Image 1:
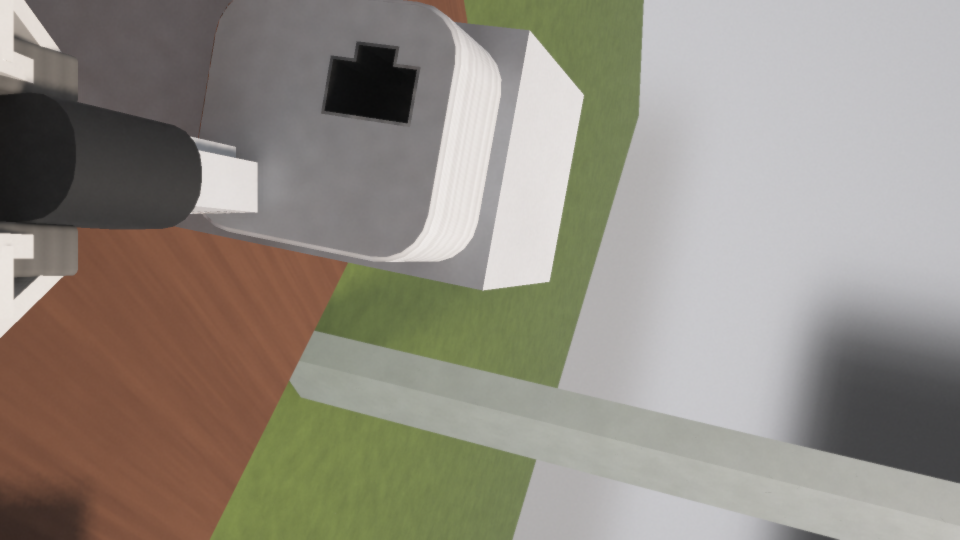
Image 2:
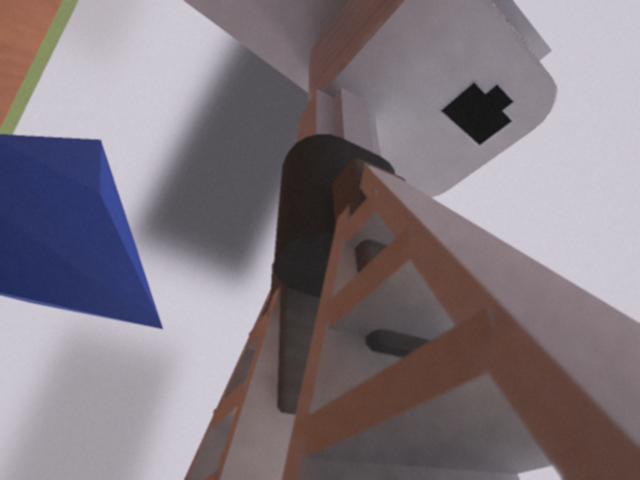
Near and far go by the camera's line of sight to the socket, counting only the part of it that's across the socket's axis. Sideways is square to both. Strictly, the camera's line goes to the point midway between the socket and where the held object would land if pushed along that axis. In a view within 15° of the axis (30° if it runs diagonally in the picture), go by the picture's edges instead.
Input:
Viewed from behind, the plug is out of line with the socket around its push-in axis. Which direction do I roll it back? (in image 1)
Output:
Clockwise

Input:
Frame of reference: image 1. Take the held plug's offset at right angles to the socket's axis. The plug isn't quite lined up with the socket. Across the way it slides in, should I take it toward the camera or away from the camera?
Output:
toward

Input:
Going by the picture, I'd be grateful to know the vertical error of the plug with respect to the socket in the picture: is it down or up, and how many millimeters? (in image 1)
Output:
Down, 17.5 mm

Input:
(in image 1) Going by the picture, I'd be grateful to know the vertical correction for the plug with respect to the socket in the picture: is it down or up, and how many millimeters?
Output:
Up, 17.5 mm

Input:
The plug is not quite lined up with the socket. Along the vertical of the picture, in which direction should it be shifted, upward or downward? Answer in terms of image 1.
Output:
Upward
